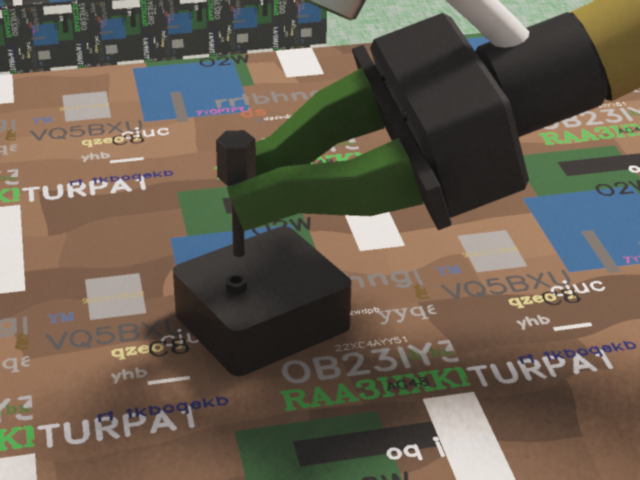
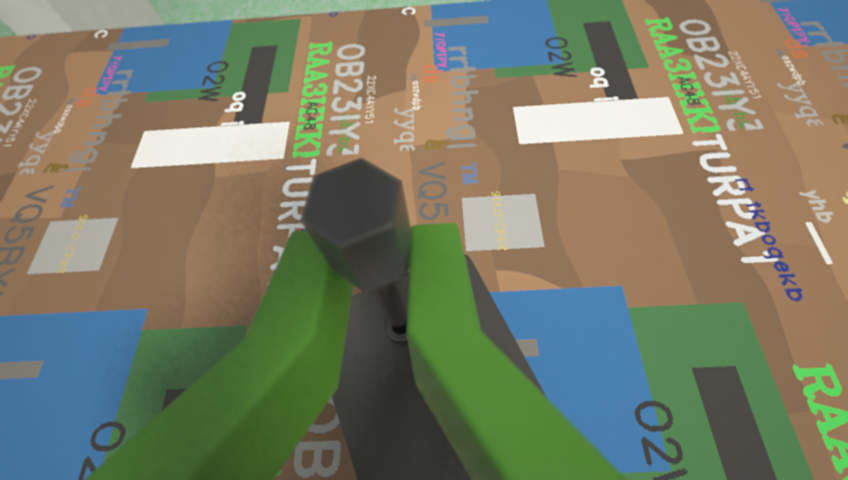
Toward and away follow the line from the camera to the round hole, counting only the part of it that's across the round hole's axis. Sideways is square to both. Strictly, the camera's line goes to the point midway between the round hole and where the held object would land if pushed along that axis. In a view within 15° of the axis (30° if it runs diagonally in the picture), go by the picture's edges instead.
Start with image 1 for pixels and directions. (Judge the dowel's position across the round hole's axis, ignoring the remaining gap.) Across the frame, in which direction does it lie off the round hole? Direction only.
right
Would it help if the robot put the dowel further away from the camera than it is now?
No
